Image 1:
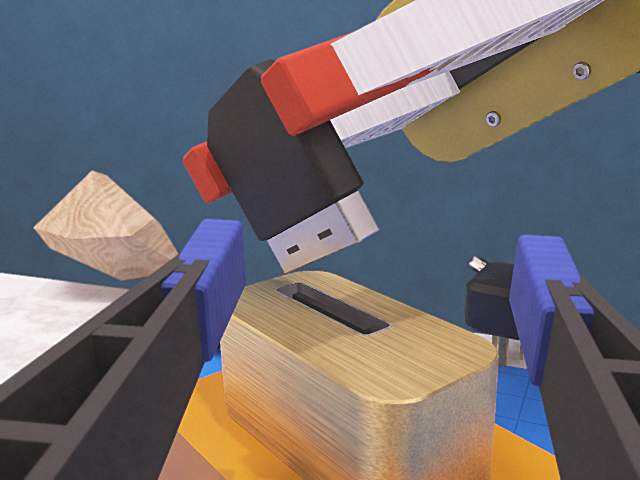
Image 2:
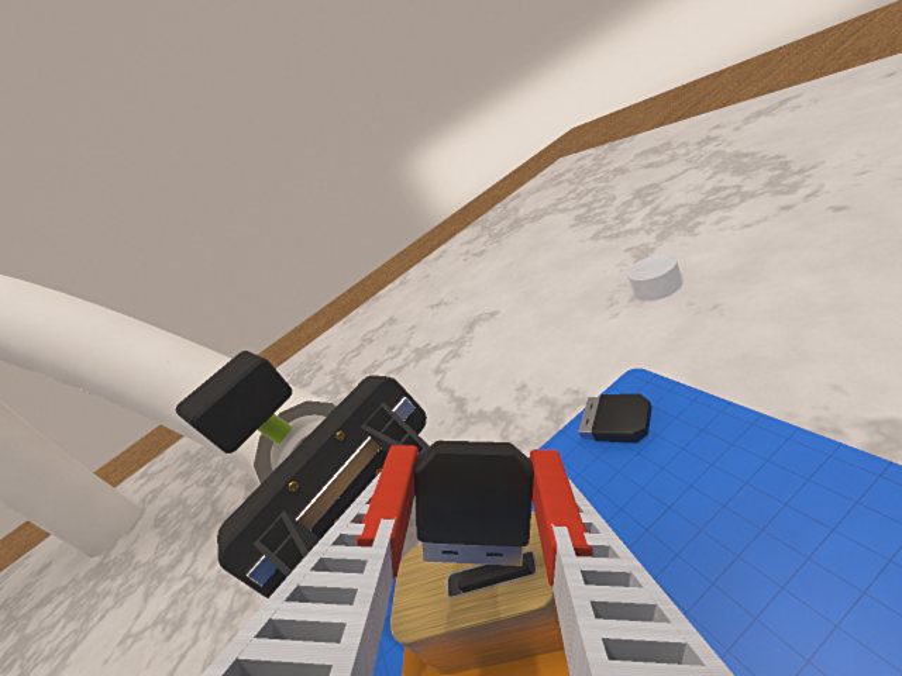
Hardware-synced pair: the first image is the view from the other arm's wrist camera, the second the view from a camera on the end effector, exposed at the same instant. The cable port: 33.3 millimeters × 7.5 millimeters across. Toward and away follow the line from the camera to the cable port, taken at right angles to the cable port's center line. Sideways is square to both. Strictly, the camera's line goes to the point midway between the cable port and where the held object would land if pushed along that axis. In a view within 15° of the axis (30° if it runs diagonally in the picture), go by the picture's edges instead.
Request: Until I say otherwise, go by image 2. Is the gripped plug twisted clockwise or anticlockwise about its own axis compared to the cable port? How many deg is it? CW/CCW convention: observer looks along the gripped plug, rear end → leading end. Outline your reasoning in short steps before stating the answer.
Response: Across its leading end, its midline runs from (423, 553) to (521, 557)
Matched to the cable port, that would run from (424, 552) to (521, 558)
So it's rolled about 1° anticlockwise
Answer: anticlockwise, 1°
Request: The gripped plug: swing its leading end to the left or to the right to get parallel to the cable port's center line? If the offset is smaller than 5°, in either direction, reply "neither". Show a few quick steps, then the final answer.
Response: Leading end at (472, 555)
30 mm back along its center line: (473, 480)
If it were straight, that would be at (425, 503)
The difference has a component of 51.1 px to the right
At about 3.39 px/mm, that's 51.1 / 3.39 = 15.1 mm
Its rear end leans asin(15.1 / 30) = 30° that way, so its leading end points to the left
Answer: right
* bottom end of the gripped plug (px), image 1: (328, 253)
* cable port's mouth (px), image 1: (329, 306)
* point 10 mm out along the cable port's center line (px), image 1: (328, 265)
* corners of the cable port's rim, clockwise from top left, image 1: (274, 289), (299, 282), (391, 325), (365, 335)
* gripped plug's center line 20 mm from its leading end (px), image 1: (285, 174)
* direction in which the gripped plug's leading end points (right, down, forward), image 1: [0.48, 0.88, 0.04]
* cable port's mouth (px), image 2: (489, 574)
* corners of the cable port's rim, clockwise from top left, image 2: (448, 575), (532, 550), (536, 573), (448, 597)
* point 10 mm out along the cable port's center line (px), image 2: (476, 559)
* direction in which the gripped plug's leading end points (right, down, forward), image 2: [0.01, 0.95, 0.30]
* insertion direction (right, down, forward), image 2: [0.49, 0.76, 0.42]
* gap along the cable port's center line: 12.8 mm
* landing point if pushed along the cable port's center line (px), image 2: (489, 574)
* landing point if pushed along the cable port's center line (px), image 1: (330, 306)
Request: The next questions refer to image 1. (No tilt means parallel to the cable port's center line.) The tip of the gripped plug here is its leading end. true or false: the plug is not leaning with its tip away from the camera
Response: true
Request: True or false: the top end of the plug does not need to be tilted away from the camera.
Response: True
